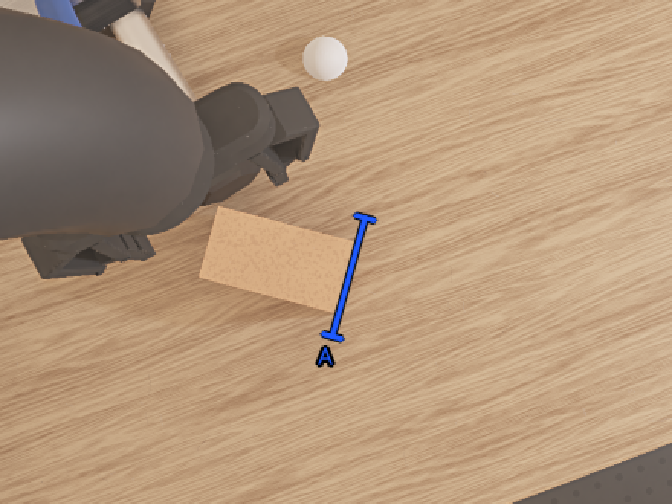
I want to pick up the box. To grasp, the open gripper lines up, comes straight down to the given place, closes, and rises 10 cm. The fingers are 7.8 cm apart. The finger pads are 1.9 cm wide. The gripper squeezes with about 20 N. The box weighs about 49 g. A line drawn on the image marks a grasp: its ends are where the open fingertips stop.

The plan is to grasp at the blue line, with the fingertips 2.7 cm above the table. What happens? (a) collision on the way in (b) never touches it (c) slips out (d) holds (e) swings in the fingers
d
